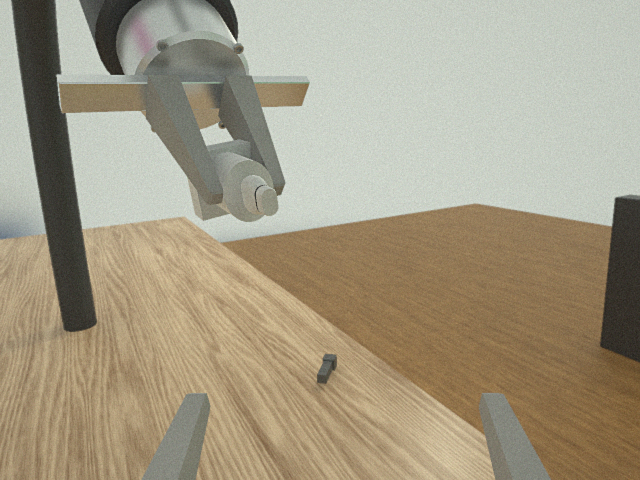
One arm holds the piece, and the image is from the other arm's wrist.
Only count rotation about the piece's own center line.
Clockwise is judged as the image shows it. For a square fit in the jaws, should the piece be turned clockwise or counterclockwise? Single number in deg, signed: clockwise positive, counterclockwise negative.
7
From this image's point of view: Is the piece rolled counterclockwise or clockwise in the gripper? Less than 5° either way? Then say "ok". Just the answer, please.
counterclockwise
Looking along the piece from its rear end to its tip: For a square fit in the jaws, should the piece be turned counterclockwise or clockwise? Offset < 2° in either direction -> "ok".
counterclockwise
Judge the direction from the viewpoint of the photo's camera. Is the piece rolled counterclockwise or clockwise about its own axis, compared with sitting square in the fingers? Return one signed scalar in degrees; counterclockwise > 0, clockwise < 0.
7
